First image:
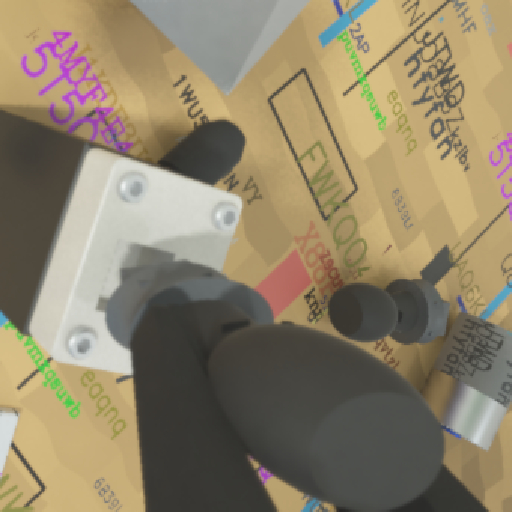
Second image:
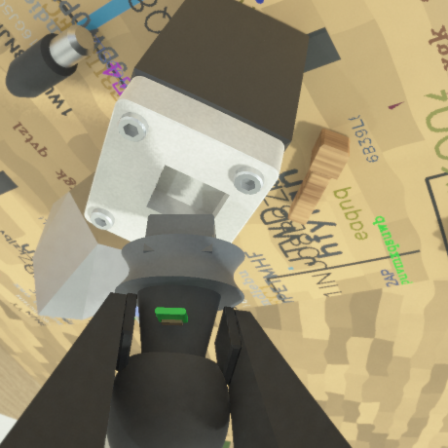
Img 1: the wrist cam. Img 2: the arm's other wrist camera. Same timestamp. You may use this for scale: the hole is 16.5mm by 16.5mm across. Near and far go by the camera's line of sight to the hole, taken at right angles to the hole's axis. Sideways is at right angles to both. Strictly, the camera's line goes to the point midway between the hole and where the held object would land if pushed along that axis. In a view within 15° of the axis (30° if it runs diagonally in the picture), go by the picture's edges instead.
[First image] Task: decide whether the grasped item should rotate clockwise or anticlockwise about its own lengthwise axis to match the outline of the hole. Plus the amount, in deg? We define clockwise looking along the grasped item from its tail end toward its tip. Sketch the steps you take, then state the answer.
Across its tip, its midline runs from (151, 264) to (159, 331)
Matched to the hole, that would run from (164, 265) to (146, 330)
So it's rolled about 24° anticlockwise
Answer: clockwise, 24 deg
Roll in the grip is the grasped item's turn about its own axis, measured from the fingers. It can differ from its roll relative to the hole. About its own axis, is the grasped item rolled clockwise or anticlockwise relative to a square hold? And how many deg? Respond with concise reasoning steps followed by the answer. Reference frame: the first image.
Across its tip, its midline runs from (151, 264) to (159, 331)
Square in the fingers, that would run from (160, 264) to (150, 331)
So it's rolled about 16° anticlockwise
Answer: anticlockwise, 16 deg
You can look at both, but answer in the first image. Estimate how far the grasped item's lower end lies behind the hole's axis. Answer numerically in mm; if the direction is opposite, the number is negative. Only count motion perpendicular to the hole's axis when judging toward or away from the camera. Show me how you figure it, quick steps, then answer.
The first image: tip at (155, 297), hole at (136, 281)
The second image: tip at (184, 231), hole at (186, 201)
Let g be the gap along the axis, d the offset away from the first image's camera, and s the offset downward in the first image
s ≈ 0.6 mm
In the first image it looks 4.6 mm out along the axis: 0.71 g + 0.7 d = 4.6
In the second image it looks 6.6 mm out along the axis: 0.74 g - 0.23 d - 0.63 s = 6.6
Solving: g = 8.7 mm, d = -2.3 mm
Answer: -2.3
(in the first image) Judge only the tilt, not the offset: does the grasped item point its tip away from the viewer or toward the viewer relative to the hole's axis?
away
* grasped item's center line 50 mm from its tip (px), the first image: (365, 443)
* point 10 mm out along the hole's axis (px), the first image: (168, 303)
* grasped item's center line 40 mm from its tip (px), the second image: (168, 404)
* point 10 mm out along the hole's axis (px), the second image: (173, 231)
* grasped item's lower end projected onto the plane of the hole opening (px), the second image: (194, 205)
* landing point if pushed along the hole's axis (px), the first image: (128, 279)
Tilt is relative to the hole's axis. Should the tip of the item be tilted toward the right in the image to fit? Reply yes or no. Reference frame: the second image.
yes
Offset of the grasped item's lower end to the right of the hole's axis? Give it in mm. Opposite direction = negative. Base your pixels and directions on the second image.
2.3
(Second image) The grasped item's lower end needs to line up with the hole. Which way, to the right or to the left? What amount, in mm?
left, 2.3 mm
